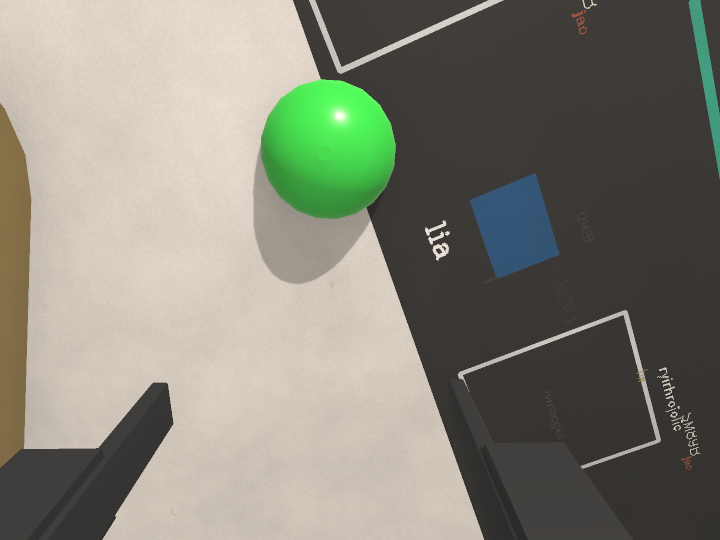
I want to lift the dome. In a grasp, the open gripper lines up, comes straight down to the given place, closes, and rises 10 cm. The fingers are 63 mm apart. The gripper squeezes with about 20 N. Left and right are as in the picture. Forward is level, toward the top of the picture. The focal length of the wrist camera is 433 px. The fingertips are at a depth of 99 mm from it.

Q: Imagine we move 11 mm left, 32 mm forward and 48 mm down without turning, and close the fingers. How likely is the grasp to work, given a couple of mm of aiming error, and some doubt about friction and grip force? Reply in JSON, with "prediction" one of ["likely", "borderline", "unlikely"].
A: {"prediction": "unlikely"}

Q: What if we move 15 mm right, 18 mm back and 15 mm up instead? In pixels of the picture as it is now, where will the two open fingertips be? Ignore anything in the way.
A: [225, 520] and [526, 515]

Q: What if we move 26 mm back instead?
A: [184, 496] and [440, 492]

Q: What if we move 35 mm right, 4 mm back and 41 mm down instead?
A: [334, 340] and [527, 338]

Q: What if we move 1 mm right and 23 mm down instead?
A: [208, 354] and [432, 352]

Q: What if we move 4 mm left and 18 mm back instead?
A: [163, 470] and [424, 466]

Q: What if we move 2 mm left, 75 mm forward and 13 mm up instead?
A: [64, 21] and [475, 23]
